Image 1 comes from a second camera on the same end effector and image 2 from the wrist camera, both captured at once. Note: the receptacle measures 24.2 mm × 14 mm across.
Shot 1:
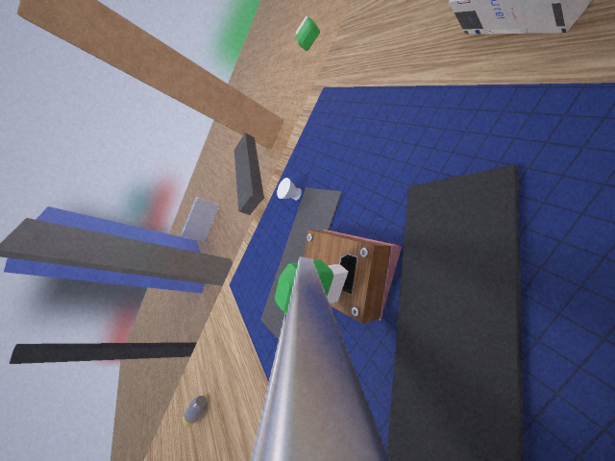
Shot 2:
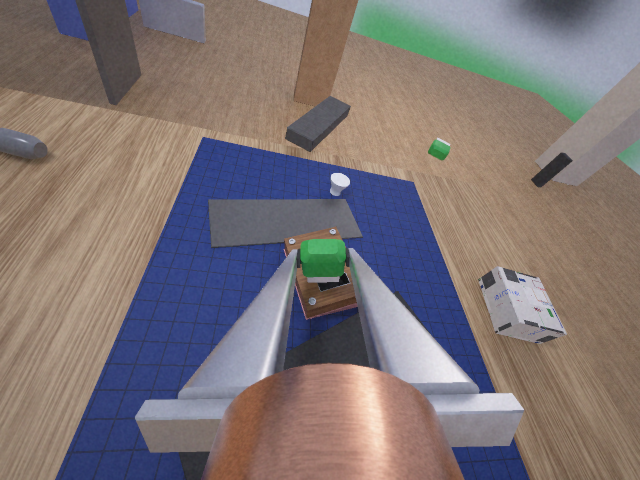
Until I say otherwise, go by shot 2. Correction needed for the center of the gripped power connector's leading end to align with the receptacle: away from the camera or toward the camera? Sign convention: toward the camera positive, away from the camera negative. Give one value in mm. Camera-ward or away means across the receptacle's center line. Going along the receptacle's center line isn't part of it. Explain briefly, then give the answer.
Shot 2: tip at (323, 274), receptacle at (332, 279)
Shot 1: tip at (336, 280), receptacle at (346, 272)
Let g be the gap along the axis, d the offset away from shot 2's camera, and s the offset to the right in shot 2
s ≈ -7.8 mm
In shot 2 it looks 1.8 mm out along the axis: 0.46 g + 0.89 d + 0.04 s = 1.8
In shot 1 it looks 7.0 mm out along the axis: 0.7 g + 0.46 d - 0.55 s = 7.0
Solving: g = 3.5 mm, d = 0.6 mm
=> 0.6
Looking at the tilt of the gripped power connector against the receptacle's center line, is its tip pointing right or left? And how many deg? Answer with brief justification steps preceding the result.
Tip at (323, 274)
30 mm back along its center line: (323, 255)
If it were straight, that would be at (327, 254)
The difference has a component of 3.6 px left
At about 1.46 px/mm, that's 3.6 / 1.46 = 2.5 mm
Its rear end leans asin(2.5 / 30) = 5° that way, so its tip points right
=> Right, 5°
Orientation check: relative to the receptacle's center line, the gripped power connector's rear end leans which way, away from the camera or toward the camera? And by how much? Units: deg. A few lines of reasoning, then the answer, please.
If it were straight, the gripped power connector would be seen about 28° from end-on
It's seen about 25° from end-on
Its rear end leans 28 - 25 = 3° toward the camera, so its tip points away from the camera
=> Toward, 3°
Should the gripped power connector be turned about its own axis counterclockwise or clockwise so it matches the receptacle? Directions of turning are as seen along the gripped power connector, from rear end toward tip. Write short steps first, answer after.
Across its tip, its midline runs from (307, 274) to (338, 274)
Matched to the receptacle, that would run from (308, 279) to (337, 269)
So it's rolled about 18° clockwise
=> Counterclockwise
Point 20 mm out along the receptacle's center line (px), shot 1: (323, 274)
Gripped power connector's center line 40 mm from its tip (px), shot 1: (285, 292)
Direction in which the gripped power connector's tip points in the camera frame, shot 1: [0.80, -0.04, 0.60]
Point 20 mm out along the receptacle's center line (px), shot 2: (335, 266)
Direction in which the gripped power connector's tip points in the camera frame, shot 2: [0.01, 0.54, 0.84]
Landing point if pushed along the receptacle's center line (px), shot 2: (322, 276)
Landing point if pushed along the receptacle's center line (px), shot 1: (340, 280)
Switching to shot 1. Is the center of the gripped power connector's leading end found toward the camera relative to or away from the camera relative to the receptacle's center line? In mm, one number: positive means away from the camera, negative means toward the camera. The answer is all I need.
6.3
